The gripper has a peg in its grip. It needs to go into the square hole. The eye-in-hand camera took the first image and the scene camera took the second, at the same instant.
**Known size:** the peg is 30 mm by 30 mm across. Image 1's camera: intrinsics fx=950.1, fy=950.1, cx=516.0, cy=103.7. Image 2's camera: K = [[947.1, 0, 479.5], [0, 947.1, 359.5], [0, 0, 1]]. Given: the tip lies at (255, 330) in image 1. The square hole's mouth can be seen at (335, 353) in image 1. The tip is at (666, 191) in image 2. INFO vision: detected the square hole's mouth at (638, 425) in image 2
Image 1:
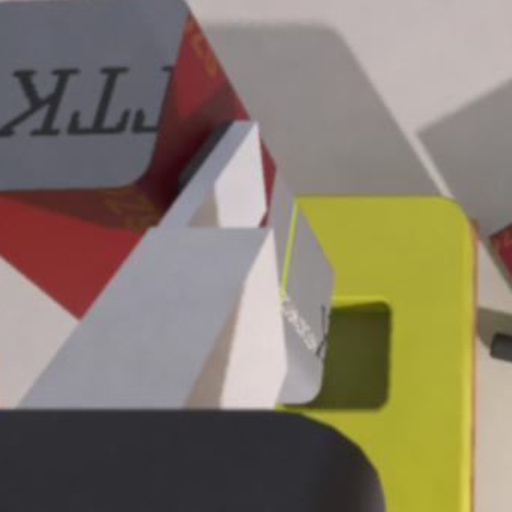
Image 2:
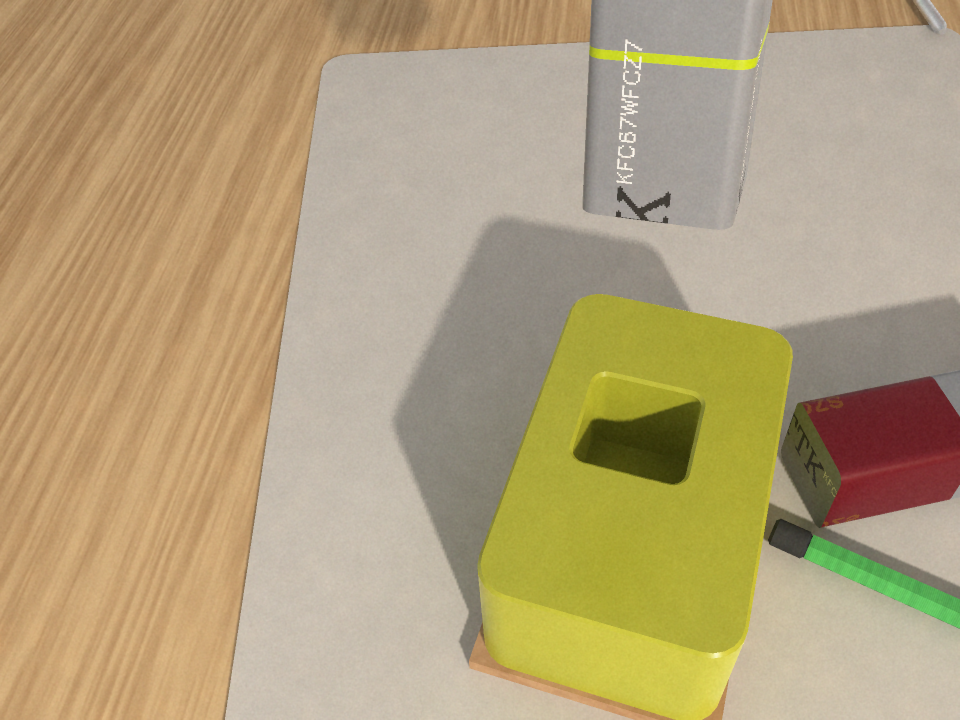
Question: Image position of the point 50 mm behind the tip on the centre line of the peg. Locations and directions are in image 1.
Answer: (164, 219)
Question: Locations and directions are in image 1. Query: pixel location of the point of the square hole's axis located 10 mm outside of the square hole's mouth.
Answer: (328, 350)
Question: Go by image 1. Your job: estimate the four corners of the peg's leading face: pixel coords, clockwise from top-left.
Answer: (198, 263), (336, 261), (318, 402), (168, 404)
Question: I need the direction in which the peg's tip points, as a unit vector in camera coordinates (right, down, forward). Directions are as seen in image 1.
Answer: [0.07, 0.56, 0.83]
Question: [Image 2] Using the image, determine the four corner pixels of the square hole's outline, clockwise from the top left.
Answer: (597, 371), (704, 395), (683, 485), (569, 456)
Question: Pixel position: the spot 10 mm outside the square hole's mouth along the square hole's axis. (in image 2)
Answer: (641, 403)
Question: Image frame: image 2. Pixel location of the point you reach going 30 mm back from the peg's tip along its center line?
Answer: (680, 45)
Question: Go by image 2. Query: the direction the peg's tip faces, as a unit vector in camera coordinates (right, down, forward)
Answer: [0.02, 0.83, 0.56]
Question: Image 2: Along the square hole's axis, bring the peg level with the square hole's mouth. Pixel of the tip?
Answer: (633, 426)
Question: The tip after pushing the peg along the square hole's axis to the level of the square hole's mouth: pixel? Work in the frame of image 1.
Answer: (331, 356)
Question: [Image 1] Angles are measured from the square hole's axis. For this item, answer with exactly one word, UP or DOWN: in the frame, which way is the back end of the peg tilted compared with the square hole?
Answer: UP
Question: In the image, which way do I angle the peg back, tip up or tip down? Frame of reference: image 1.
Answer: Tip up
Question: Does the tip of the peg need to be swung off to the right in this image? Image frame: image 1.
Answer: No.
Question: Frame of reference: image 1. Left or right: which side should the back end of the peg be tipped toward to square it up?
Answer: Right
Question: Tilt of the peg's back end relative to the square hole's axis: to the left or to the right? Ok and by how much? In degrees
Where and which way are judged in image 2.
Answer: Left, 2°
